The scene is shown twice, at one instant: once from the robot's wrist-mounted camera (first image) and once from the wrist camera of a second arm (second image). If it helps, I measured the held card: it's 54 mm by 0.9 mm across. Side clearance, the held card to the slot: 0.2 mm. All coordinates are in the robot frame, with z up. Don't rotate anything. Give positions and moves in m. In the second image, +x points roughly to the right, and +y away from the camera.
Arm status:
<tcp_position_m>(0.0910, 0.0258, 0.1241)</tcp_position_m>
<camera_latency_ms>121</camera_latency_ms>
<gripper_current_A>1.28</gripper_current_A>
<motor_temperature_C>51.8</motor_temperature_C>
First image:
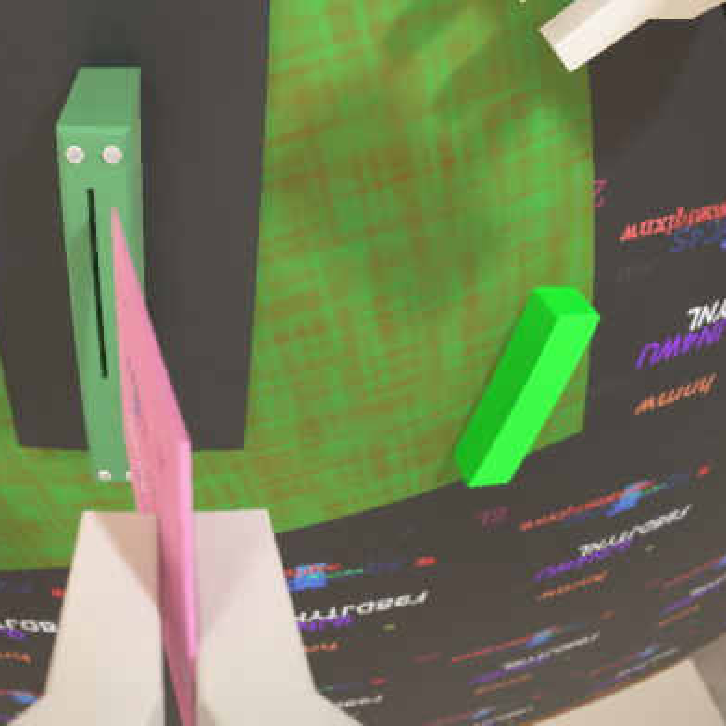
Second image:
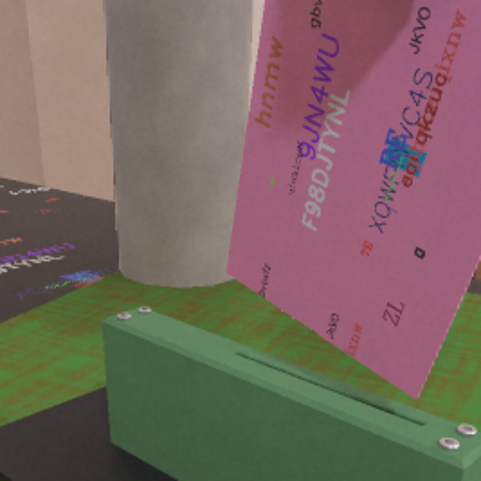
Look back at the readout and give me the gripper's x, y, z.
(0.0910, 0.0258, 0.1241)
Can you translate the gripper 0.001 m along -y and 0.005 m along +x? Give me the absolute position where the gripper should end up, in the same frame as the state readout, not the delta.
(0.0960, 0.0248, 0.1241)
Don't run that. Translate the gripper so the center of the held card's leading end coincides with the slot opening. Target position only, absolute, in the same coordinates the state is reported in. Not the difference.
(0.0936, 0.0314, 0.1088)
